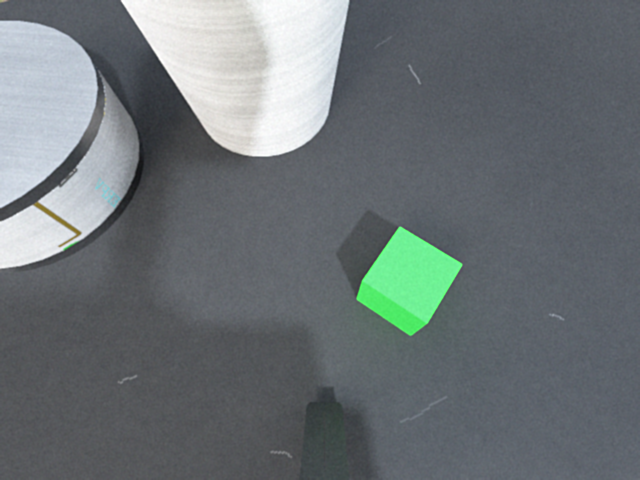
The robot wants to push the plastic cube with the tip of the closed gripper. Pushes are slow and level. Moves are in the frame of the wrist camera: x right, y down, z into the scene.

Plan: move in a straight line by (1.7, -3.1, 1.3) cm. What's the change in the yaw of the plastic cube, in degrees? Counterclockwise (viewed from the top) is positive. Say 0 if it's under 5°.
-9

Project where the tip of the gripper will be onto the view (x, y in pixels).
(375, 296)
